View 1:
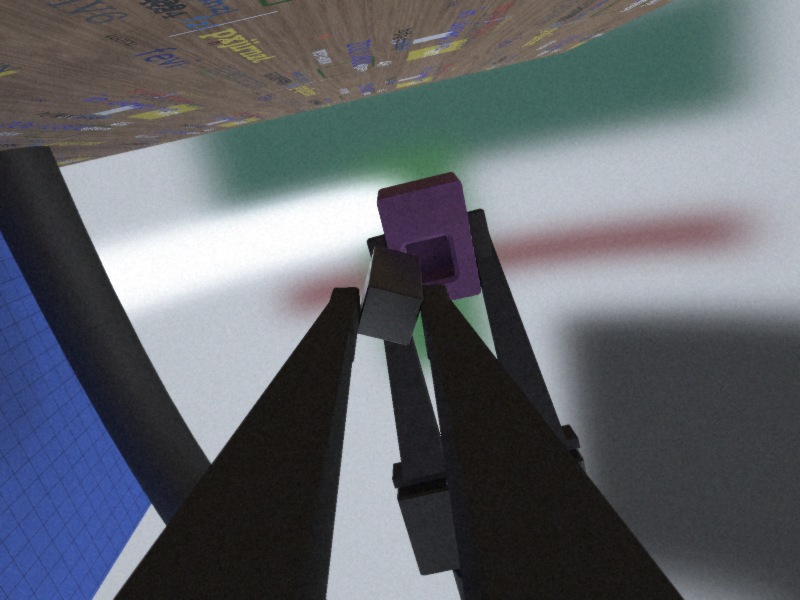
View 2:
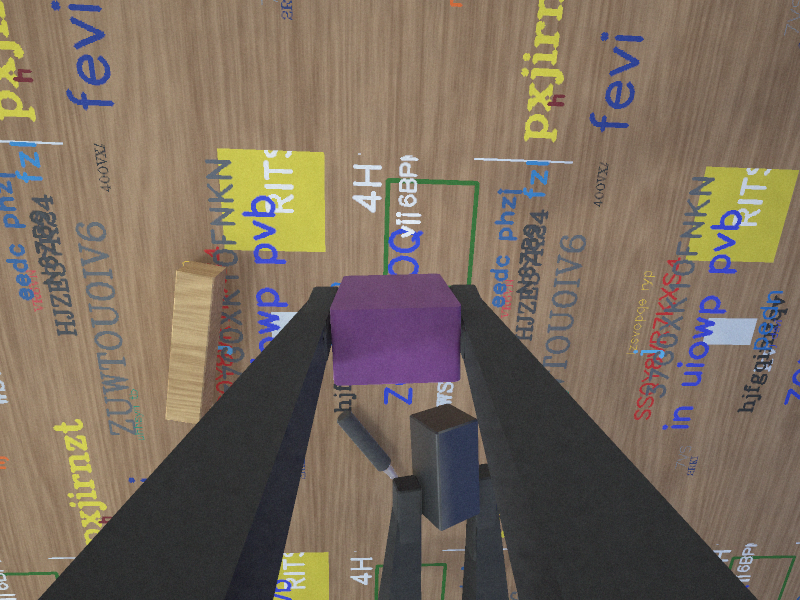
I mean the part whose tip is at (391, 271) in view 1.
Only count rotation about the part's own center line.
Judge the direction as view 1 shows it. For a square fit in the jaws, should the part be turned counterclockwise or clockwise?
Counterclockwise

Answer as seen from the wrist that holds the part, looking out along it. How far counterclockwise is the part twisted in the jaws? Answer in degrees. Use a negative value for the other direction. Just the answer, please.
-16

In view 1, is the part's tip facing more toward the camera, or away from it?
Away
